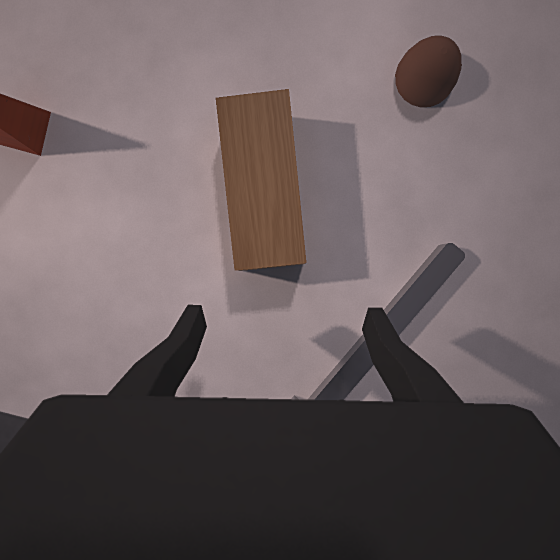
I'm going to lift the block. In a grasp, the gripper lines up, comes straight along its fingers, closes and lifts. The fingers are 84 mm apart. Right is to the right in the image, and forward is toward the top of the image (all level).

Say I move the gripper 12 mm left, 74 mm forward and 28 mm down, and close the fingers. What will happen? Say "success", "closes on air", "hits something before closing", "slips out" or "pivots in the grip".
success

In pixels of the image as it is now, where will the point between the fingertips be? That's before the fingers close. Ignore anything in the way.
(264, 192)

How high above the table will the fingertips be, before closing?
16 mm

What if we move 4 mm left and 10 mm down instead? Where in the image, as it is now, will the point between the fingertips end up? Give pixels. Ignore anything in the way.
(276, 314)
